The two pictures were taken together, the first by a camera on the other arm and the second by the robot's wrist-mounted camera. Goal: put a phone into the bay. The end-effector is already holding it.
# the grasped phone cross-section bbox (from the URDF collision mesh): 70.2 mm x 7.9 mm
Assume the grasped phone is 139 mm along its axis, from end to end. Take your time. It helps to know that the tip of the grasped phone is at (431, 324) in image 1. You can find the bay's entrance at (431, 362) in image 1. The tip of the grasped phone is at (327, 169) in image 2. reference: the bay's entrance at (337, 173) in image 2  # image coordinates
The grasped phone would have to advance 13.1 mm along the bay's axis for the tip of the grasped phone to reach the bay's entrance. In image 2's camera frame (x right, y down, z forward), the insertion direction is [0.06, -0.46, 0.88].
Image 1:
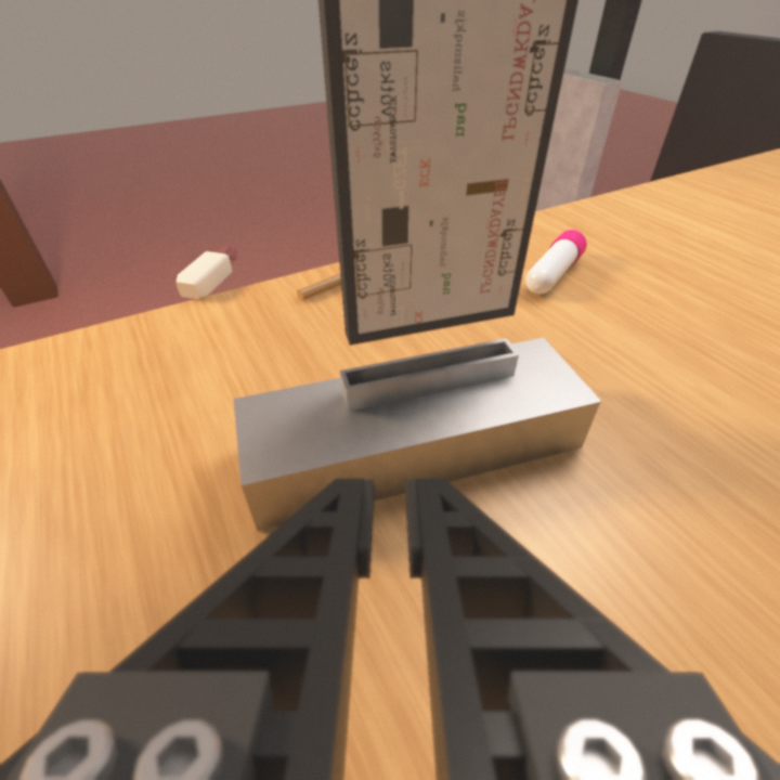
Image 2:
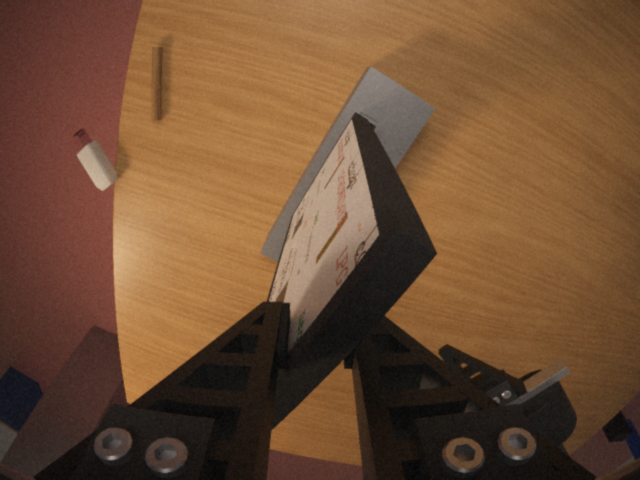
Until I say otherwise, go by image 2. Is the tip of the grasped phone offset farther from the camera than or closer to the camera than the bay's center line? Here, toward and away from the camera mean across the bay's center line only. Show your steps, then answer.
Image 2: leading end at (327, 169), bay at (337, 173)
Image 1: leading end at (431, 324), bay at (431, 362)
Let g be the gap along the axis, d the offset away from image 2's camera, and s the offset to the right in image 2
s ≈ -5.7 mm
In image 2 it looks -1.8 mm out along the axis: 0.29 g + 0.96 d + 0.05 s = -1.8
In image 1 it looks 15.2 mm out along the axis: 0.78 g - 0.49 d - 0.4 s = 15.2
Solving: g = 13.1 mm, d = -5.5 mm
So: closer

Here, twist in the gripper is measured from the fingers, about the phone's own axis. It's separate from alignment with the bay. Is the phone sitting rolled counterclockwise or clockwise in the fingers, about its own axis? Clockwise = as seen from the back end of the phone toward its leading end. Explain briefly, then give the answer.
Across its leading end, its midline runs from (321, 166) to (334, 173)
Square in the fingers, that would run from (320, 169) to (335, 170)
So it's rolled about 30° clockwise
So: clockwise
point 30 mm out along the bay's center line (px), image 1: (435, 299)
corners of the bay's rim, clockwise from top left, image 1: (344, 372), (504, 341), (514, 353), (349, 386)
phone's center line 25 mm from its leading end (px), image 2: (326, 184)
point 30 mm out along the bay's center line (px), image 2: (337, 190)
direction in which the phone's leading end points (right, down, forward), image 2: [0.06, -0.46, 0.88]
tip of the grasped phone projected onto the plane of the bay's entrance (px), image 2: (328, 163)
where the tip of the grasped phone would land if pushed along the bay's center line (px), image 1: (430, 350)
